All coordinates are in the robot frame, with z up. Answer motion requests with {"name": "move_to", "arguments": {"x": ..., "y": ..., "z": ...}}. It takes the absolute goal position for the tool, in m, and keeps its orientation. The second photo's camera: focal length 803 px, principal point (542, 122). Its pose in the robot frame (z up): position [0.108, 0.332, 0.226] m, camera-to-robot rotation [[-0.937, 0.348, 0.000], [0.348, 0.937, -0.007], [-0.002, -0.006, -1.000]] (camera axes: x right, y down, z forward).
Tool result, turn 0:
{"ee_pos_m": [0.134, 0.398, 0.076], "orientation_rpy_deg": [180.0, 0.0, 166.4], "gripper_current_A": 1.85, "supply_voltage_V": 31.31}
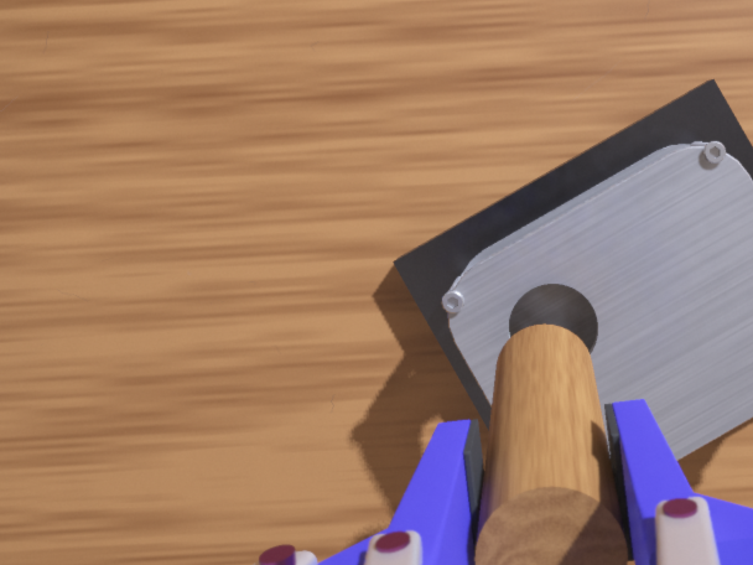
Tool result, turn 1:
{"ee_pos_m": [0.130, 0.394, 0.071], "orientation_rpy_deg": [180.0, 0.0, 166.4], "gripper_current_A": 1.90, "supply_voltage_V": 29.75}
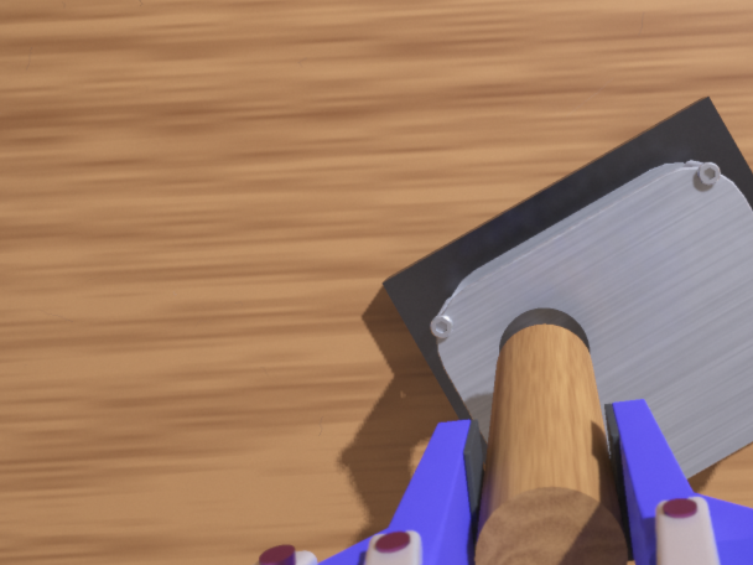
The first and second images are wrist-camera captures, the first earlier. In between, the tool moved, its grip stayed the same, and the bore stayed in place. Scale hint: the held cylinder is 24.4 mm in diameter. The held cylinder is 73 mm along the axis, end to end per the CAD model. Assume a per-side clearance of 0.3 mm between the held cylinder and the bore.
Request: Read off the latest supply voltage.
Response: 29.75 V
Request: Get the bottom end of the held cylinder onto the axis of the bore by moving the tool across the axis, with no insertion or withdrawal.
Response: {"name": "move_to", "arguments": {"x": 0.130, "y": 0.394, "z": 0.071}}
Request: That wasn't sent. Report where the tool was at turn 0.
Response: [0.134, 0.398, 0.076]
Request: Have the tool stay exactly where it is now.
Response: {"name": "move_to", "arguments": {"x": 0.130, "y": 0.394, "z": 0.071}}
